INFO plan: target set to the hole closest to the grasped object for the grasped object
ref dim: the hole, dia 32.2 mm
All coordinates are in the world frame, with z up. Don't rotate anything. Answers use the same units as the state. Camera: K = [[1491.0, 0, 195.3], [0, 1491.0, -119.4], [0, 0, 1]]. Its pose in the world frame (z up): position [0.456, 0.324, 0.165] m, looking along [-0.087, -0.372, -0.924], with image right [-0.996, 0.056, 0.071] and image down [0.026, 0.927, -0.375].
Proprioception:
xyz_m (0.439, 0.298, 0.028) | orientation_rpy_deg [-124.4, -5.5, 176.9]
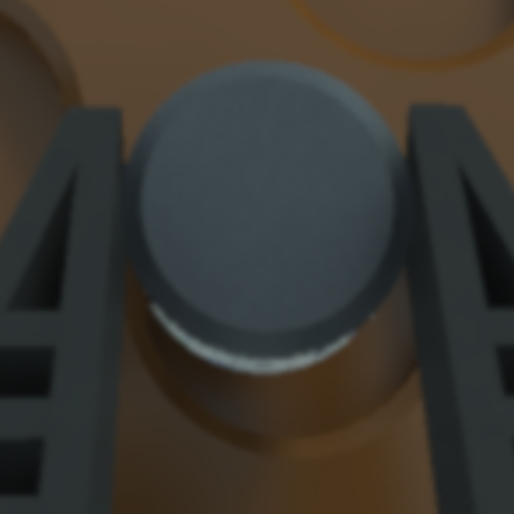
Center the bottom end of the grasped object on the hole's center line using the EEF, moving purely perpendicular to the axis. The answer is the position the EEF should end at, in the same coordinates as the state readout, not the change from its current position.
(0.436, 0.301, 0.028)

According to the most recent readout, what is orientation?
[-124.4, -5.5, 176.9]
